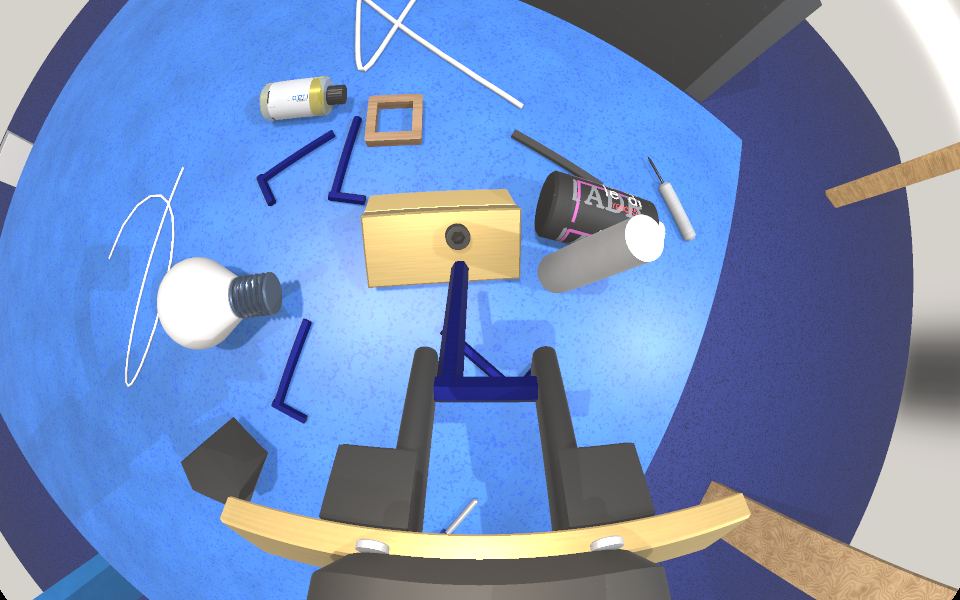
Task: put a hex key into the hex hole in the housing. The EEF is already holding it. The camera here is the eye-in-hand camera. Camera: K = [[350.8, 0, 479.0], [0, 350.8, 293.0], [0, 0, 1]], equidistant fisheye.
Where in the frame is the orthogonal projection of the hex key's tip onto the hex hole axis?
(470, 266)
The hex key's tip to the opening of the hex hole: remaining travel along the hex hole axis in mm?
Unclear when looking along the axis: roughly 39 to 59 mm. A look from the side would settle it.
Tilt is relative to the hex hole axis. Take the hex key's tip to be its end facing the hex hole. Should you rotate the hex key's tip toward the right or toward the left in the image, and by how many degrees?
Toward the left, 8°
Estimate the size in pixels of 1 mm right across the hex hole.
1.8
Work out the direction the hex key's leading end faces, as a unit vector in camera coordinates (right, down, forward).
[0.00, -0.55, 0.84]
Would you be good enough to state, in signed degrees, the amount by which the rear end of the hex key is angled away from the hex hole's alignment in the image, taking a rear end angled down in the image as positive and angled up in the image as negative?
+12°
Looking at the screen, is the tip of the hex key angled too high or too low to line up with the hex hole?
Too high
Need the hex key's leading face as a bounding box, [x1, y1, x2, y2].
[452, 261, 467, 273]
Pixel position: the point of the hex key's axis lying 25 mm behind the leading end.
(456, 303)
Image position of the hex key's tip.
(460, 267)
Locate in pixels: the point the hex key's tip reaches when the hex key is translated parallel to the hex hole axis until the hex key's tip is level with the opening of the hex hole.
(450, 238)
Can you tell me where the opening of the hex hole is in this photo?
(458, 238)
